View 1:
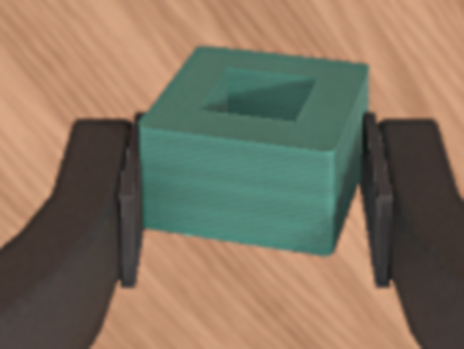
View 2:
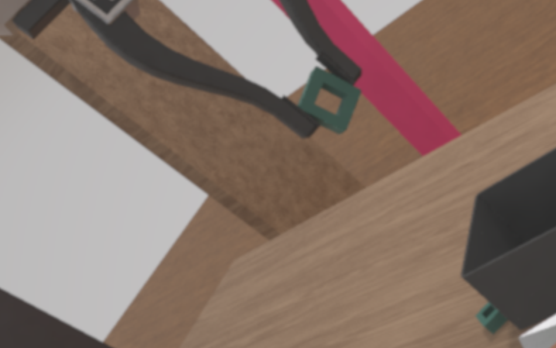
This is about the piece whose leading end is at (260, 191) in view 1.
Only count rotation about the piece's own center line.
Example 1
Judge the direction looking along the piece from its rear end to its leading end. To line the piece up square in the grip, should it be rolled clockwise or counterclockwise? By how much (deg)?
15.4° counterclockwise
